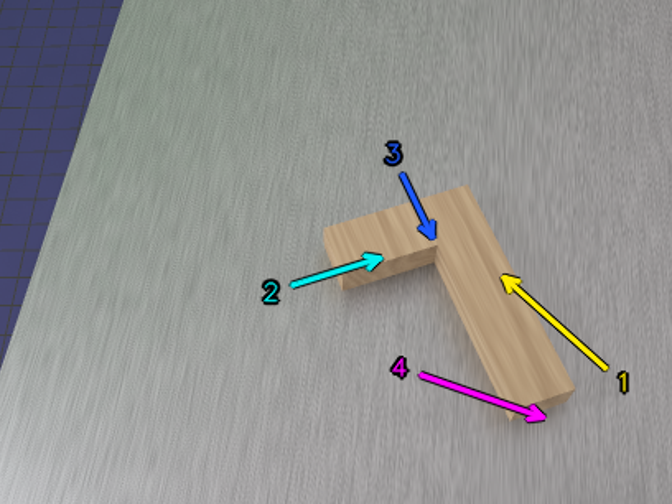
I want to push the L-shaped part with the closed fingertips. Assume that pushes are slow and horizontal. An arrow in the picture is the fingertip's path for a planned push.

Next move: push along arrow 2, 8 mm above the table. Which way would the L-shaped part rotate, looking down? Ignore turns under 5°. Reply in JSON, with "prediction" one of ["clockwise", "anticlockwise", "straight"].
{"prediction": "clockwise"}
